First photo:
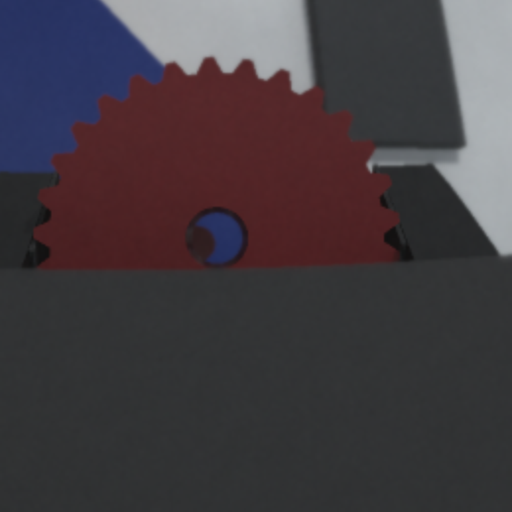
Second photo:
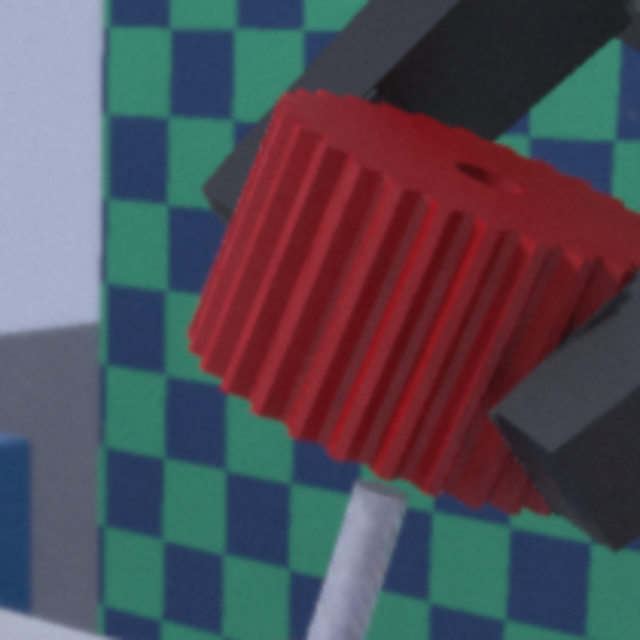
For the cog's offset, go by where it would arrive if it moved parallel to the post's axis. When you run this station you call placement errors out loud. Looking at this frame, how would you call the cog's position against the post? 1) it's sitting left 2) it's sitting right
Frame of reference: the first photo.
2

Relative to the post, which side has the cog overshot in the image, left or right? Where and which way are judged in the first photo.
Right

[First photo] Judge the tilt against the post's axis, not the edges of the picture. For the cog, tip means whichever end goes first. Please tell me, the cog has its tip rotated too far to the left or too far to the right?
Too far to the right.

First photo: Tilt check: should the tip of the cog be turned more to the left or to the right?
left

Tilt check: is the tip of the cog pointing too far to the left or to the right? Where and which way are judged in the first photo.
right

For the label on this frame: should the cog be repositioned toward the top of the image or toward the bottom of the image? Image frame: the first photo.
Bottom

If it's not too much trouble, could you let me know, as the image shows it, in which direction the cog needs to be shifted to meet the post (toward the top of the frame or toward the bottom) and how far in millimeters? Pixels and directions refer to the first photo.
Toward the bottom of the frame, 0.7 mm
